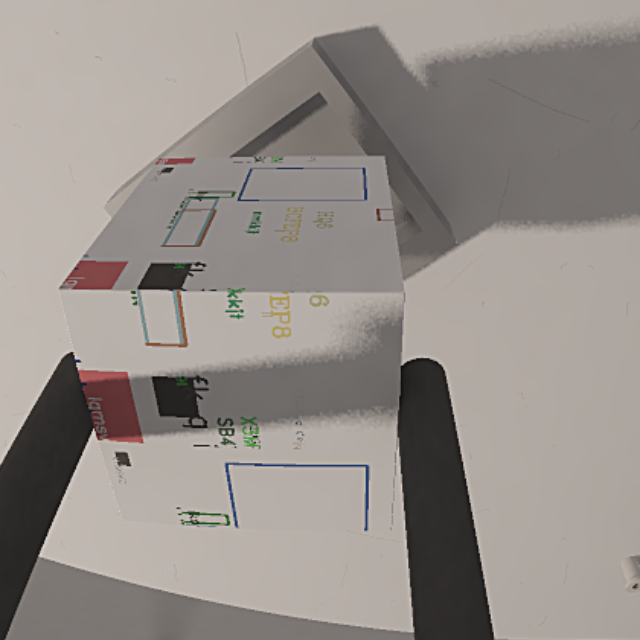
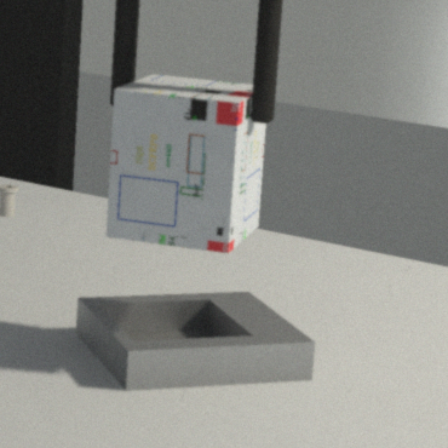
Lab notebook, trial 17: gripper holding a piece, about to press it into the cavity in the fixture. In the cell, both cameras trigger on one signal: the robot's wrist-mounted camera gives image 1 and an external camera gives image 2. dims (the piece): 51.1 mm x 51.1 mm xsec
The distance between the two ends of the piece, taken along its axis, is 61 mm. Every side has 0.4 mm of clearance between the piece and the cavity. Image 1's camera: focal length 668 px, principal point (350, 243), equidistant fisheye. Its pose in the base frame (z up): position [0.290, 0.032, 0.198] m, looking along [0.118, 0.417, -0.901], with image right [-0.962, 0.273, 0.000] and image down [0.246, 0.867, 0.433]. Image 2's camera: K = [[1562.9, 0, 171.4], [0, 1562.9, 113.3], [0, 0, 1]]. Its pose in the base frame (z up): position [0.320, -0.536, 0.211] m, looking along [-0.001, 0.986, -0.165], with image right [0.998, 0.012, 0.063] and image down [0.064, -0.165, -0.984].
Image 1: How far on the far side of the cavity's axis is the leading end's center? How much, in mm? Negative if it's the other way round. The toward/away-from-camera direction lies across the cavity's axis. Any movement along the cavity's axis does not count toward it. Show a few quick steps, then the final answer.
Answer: Image 1: leading end at (275, 258), cavity at (301, 212)
Image 2: leading end at (184, 231), cavity at (173, 319)
Let g be the gap along the axis, d the offset away from image 1's camera, and s the offset to the right in image 1
s ≈ -4.4 mm
In image 1 it looks 12.0 mm out along the axis: 0.4 g + 0.92 d + 0.03 s = 12.0
In image 2 it looks 36.3 mm out along the axis: 0.96 g + 0.26 d + 0.14 s = 36.3
Solving: g = 39.5 mm, d = -4.0 mm
Final answer: -4.0
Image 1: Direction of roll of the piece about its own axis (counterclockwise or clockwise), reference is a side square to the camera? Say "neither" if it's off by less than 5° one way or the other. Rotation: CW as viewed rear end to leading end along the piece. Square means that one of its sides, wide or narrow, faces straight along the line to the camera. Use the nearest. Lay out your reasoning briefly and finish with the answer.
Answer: Across its leading end, its midline runs from (171, 258) to (382, 258)
Square to the camera, that would run from (171, 235) to (378, 281)
So it's rolled about 14° counterclockwise
Final answer: Counterclockwise
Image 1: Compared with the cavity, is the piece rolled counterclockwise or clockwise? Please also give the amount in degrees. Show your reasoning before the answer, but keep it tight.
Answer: Across its leading end, its midline runs from (171, 258) to (382, 258)
Matched to the cavity, that would run from (196, 311) to (362, 200)
So it's rolled about 36° clockwise
Final answer: Clockwise, 36°
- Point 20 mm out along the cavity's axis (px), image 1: (296, 241)
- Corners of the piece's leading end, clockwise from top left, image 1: (159, 158), (384, 156), (380, 347), (183, 345)
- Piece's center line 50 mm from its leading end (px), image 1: (247, 388)
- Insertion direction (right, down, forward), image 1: [0.00, -0.43, 0.90]
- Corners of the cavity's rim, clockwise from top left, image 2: (97, 303), (209, 299), (253, 335), (133, 341)
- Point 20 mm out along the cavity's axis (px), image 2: (176, 273)
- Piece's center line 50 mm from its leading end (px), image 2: (191, 113)
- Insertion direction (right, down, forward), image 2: [-0.06, 0.98, 0.17]
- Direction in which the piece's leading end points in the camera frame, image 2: [-0.06, 0.98, 0.17]
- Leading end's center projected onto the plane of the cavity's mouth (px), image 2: (178, 323)
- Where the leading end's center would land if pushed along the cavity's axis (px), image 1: (288, 197)
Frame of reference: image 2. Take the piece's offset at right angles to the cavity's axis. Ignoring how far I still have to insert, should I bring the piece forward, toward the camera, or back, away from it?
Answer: I should bring it back.
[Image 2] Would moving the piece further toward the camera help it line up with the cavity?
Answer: No
